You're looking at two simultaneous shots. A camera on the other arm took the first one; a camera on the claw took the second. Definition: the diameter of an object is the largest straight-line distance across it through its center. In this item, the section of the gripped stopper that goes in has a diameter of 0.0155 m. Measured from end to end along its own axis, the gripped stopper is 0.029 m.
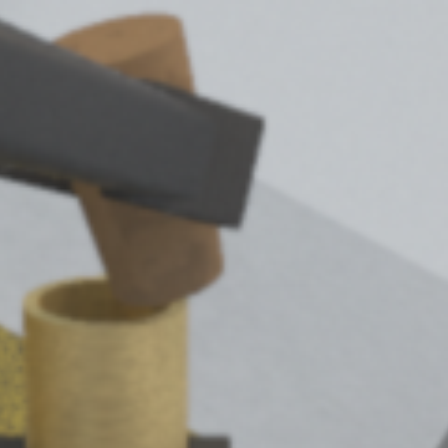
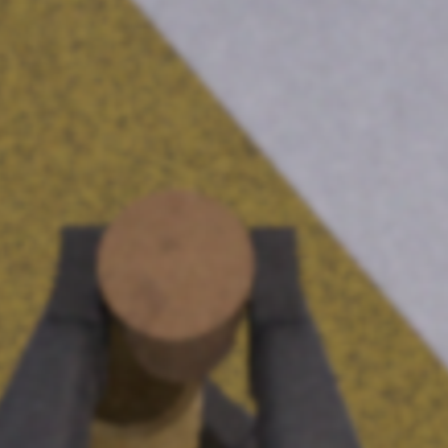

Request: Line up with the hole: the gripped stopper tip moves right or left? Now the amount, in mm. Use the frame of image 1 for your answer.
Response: Left, 7.3 mm
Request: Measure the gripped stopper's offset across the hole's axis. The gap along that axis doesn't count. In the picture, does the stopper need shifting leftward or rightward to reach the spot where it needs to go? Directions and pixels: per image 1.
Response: It needs shifting leftward.
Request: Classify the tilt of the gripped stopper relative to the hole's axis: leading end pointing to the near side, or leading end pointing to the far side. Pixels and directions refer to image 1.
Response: Far side
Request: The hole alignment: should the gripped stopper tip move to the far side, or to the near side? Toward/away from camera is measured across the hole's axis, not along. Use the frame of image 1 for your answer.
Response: Far side
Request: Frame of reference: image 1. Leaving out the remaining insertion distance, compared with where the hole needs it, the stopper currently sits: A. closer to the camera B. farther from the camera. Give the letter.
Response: A
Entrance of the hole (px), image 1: [105, 300]
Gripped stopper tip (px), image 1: [167, 277]
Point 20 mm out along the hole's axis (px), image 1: [103, 131]
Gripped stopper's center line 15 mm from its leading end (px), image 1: [137, 157]
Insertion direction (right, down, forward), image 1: [0.00, 0.94, 0.34]
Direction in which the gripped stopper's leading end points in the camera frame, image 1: [0.23, 0.86, 0.46]
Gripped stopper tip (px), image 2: [181, 328]
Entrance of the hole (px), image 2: [124, 366]
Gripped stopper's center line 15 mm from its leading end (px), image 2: [178, 296]
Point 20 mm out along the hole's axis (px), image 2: [126, 282]
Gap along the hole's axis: 3.6 mm
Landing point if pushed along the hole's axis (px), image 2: [180, 342]
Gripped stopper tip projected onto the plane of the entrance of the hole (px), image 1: [167, 307]
